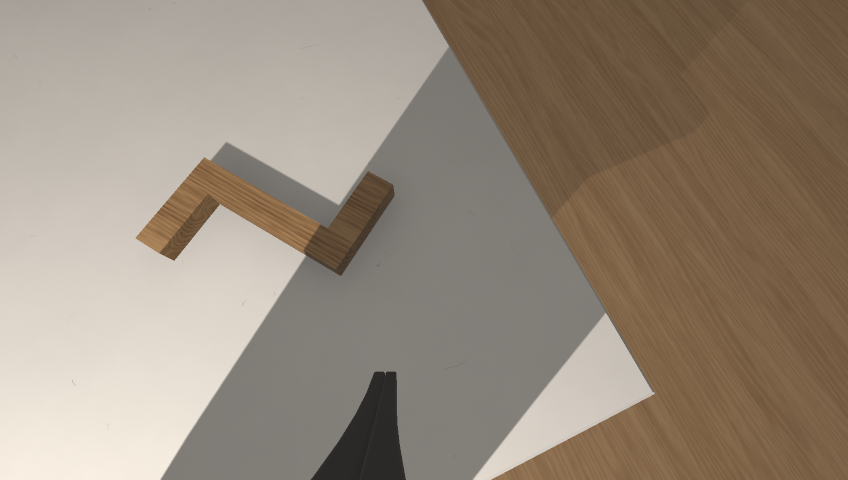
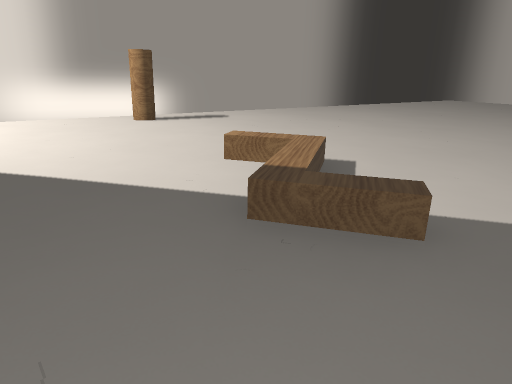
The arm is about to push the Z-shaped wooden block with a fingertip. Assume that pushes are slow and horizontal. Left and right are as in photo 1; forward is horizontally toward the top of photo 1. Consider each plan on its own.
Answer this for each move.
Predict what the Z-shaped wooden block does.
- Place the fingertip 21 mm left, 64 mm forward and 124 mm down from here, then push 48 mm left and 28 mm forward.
It slides along with almost no turn.
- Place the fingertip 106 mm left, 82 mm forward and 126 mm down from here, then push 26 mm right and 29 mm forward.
It slides along with almost no turn.
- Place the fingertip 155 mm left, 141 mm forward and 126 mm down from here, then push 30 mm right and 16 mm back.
It slides along with almost no turn.
